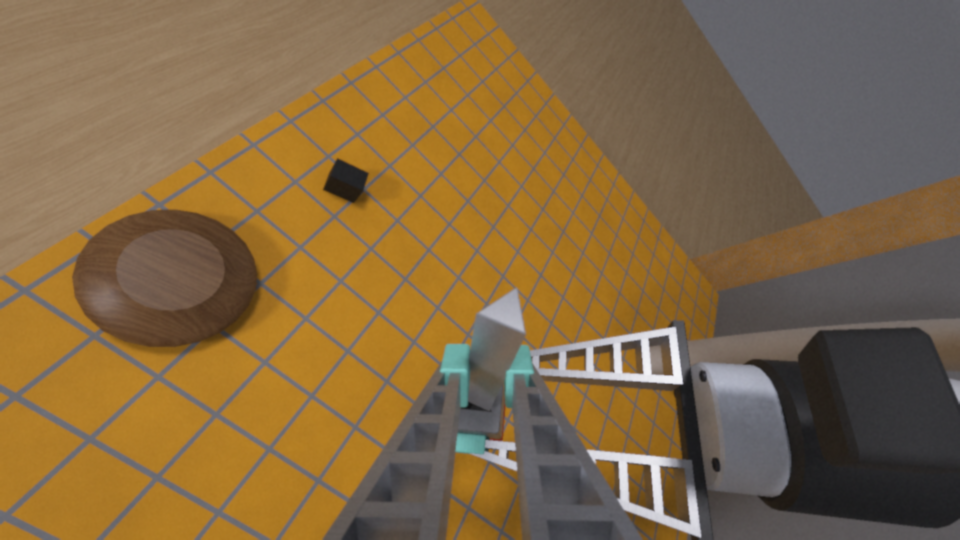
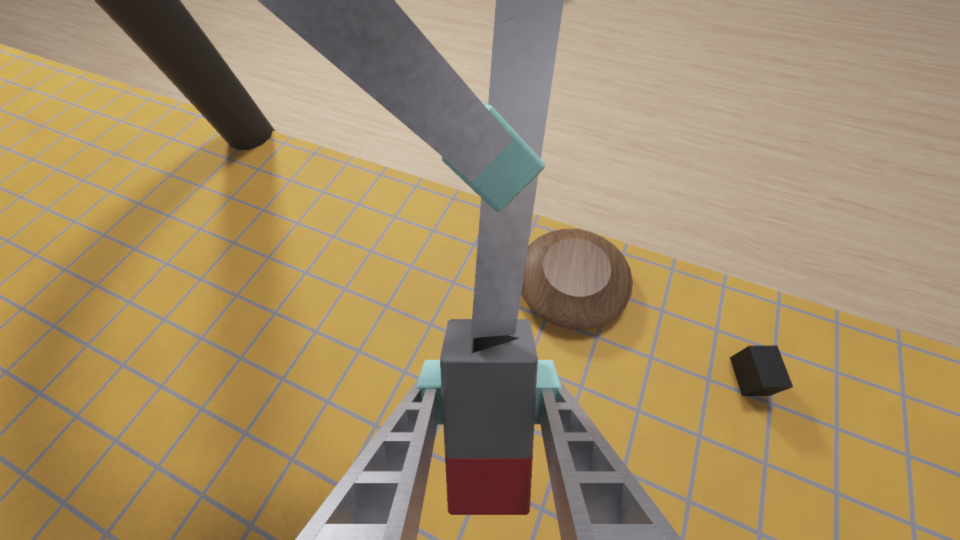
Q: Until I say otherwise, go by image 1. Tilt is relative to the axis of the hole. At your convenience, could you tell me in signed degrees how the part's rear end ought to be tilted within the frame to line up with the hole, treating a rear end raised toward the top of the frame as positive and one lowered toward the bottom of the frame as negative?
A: -4°
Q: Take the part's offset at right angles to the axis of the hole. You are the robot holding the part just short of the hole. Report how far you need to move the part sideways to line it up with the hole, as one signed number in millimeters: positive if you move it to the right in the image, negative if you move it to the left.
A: -2.2 mm
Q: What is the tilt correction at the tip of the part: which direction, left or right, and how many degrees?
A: Right, 9°
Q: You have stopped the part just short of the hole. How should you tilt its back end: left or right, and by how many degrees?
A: Left, 9°
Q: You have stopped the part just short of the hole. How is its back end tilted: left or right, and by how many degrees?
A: Right, 9°
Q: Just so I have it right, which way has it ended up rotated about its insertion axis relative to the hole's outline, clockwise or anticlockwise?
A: Clockwise
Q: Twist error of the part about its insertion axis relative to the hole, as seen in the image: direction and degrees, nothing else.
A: clockwise 17°
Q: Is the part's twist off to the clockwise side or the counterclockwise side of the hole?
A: clockwise
